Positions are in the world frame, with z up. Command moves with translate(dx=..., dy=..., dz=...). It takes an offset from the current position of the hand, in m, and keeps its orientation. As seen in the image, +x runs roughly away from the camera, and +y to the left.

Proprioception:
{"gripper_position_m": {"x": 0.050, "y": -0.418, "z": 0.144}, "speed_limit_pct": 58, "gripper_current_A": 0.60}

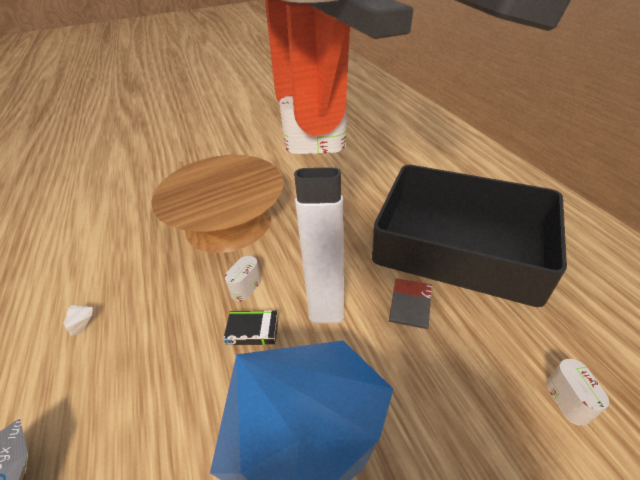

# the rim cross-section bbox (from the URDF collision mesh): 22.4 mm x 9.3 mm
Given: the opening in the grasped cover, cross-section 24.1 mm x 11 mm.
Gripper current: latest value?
0.60 A
